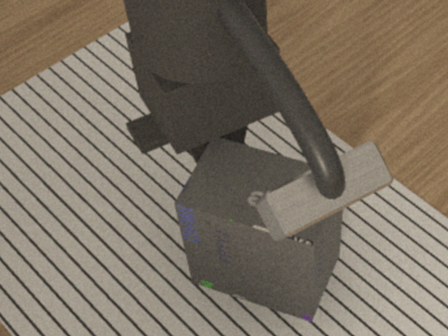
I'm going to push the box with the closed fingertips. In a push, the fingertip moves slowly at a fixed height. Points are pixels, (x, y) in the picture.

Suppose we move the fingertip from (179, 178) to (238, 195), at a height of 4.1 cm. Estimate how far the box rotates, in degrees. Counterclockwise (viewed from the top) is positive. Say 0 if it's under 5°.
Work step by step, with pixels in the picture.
In the picture, it goes mostly right.
The center of mass is at (263, 231).
The push's line passes above the center of mass.
Pushing right, above the center of mass, turns it clockwise.
Answer: -19
